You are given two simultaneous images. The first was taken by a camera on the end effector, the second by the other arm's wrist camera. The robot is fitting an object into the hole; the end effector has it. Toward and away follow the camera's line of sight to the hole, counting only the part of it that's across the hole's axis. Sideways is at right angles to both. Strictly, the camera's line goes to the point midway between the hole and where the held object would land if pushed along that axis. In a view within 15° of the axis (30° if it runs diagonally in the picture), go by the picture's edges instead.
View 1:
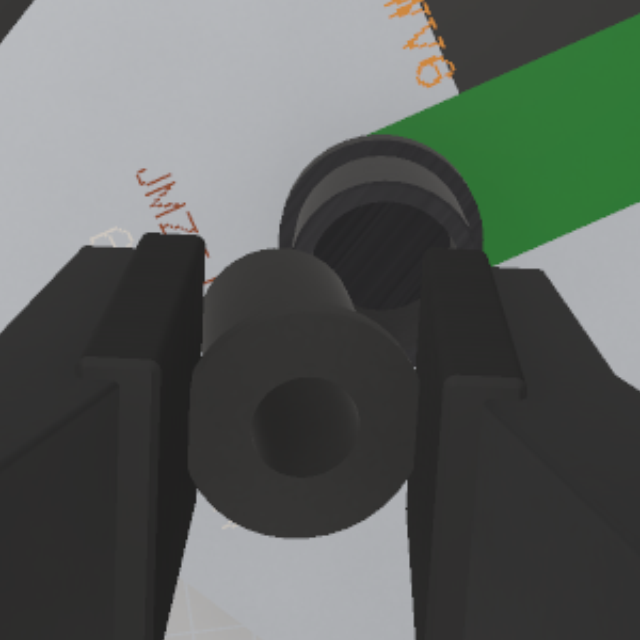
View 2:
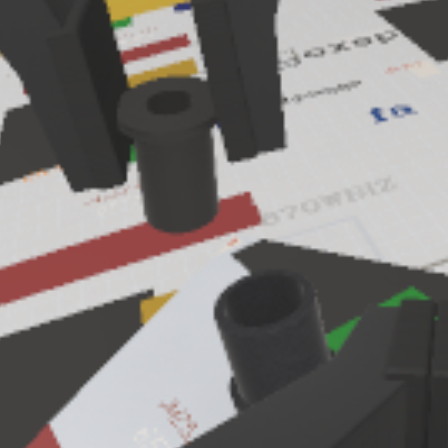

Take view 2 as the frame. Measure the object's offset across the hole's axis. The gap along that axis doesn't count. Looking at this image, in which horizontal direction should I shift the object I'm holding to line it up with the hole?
To the right.
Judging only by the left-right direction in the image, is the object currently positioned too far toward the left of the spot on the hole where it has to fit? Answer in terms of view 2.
Yes
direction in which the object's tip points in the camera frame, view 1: [-0.17, -0.25, 0.95]
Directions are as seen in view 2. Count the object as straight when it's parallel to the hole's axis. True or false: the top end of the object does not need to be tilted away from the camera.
False
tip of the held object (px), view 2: (181, 209)
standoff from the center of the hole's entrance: 23.3 mm
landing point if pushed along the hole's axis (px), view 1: (286, 269)
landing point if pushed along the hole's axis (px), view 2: (211, 308)
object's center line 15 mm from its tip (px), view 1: (294, 387)
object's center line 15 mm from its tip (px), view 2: (173, 140)
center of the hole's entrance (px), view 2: (263, 299)
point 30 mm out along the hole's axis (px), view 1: (394, 349)
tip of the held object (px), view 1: (275, 320)
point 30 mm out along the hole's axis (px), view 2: (229, 166)
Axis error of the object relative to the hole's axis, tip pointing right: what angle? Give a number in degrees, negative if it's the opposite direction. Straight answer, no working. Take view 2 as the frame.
-8
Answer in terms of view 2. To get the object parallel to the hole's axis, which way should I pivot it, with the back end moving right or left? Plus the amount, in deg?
8° left
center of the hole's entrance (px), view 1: (385, 277)
